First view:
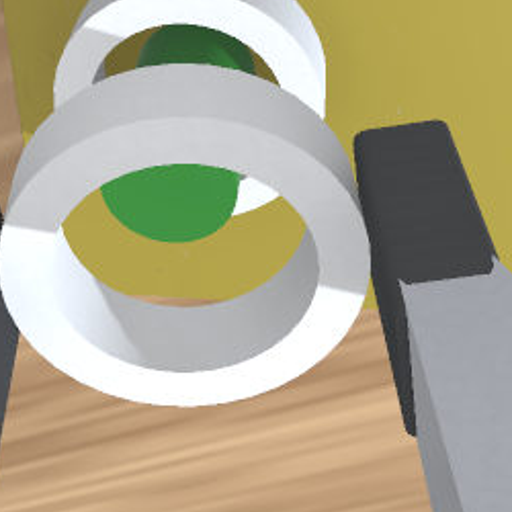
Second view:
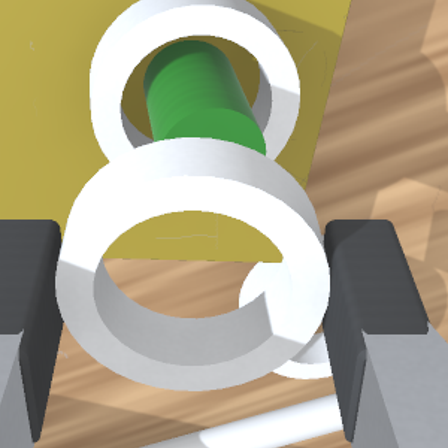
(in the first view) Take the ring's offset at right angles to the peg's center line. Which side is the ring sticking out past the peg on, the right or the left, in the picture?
right

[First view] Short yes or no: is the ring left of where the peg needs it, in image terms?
No

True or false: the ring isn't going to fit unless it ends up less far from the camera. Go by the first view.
False

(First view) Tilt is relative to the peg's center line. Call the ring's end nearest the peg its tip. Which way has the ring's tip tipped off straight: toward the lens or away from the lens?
Away from the lens, by 3°.

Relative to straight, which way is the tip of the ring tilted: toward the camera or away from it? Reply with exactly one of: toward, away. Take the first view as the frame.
away

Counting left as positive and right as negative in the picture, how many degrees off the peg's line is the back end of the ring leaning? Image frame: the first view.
-7°
